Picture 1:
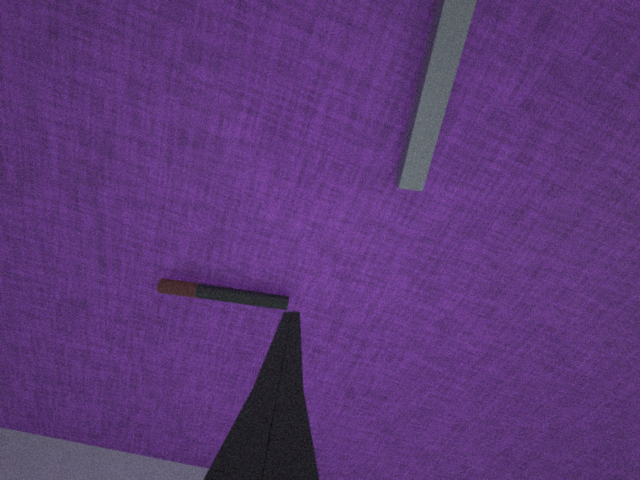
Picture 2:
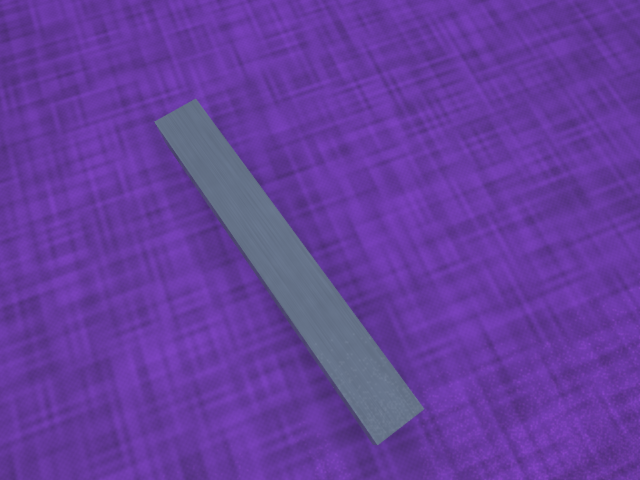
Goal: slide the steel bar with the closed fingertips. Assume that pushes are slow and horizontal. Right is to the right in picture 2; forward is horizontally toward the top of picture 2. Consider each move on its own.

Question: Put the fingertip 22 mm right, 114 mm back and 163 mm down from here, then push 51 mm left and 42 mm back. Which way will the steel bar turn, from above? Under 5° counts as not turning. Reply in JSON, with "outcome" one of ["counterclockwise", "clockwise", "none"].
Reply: {"outcome": "counterclockwise"}

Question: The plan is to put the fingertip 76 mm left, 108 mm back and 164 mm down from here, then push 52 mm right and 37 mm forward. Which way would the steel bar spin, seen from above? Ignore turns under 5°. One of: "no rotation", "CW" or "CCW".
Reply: CW

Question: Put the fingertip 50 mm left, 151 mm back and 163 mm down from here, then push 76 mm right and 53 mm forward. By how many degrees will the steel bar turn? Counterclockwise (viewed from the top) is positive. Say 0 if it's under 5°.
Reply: -43
